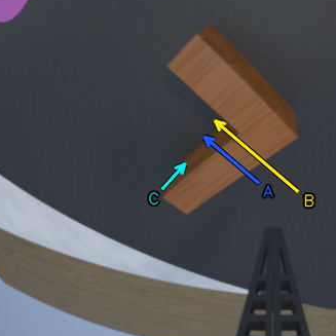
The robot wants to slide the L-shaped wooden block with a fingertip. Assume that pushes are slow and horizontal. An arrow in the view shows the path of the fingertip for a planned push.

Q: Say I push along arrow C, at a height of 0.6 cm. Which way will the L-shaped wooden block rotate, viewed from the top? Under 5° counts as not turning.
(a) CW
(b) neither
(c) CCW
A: b
